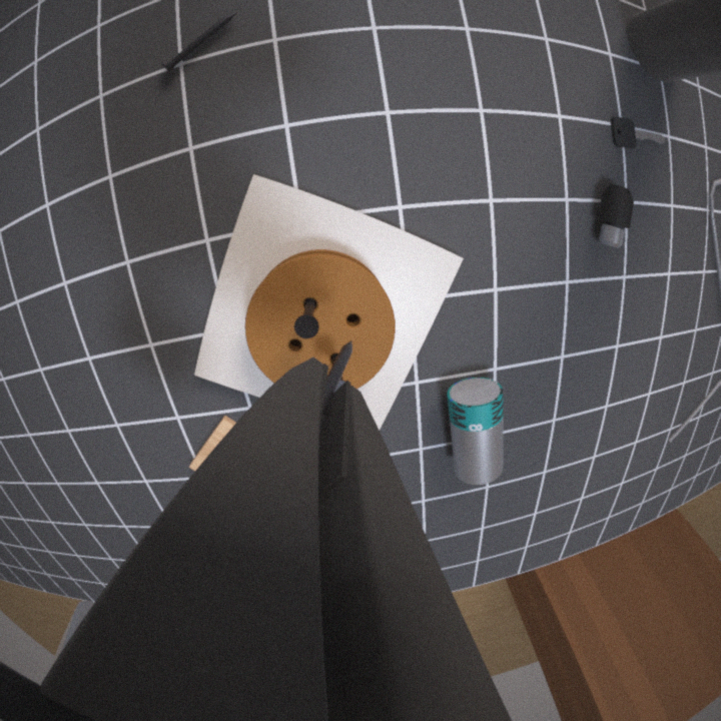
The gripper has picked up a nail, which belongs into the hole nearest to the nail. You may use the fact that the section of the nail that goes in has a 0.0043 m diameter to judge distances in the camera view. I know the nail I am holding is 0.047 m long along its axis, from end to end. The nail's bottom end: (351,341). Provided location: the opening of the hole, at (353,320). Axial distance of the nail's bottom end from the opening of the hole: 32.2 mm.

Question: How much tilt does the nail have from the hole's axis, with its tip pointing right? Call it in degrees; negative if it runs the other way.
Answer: 19
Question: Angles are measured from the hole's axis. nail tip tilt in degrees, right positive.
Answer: 19
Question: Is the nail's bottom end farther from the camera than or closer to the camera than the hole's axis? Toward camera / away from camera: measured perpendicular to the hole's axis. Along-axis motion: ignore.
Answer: Closer
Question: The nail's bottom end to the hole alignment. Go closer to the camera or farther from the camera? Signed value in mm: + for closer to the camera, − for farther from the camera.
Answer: -2.8
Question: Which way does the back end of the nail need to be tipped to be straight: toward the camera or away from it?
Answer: The back end needs to be tipped toward the camera.
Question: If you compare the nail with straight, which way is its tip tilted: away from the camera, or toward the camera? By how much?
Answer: Toward the camera, 7 degrees
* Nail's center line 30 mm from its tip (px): (328,389)
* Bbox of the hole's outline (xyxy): [346, 314, 360, 327]
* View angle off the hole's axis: 18°
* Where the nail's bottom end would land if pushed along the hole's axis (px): (347,316)
